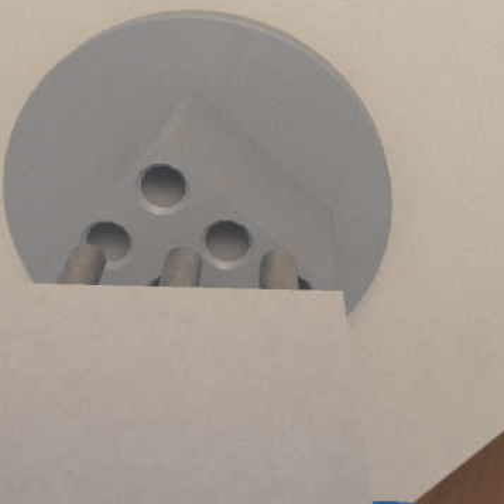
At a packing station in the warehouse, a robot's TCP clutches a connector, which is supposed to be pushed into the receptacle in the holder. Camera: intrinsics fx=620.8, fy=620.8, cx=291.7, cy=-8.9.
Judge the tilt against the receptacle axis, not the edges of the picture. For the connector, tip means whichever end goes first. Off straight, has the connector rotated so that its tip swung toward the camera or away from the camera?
Toward the camera
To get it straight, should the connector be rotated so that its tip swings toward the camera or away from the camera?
Away from the camera
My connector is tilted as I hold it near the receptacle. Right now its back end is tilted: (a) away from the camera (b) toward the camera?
a
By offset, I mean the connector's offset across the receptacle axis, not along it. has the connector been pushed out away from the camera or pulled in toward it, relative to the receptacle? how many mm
pulled in toward the camera, 1 mm
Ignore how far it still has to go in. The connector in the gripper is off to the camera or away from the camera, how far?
To the camera, 1 mm.
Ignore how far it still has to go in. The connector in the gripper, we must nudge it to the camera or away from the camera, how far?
Away from the camera, 1 mm.
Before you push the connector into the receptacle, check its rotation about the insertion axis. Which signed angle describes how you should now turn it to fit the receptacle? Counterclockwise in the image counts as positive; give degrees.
-40°
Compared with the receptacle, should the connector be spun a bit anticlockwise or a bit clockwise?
clockwise
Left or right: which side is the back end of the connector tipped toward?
Right
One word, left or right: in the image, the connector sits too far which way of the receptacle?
left
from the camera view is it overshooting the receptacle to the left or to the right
to the left
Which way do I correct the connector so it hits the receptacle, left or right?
right
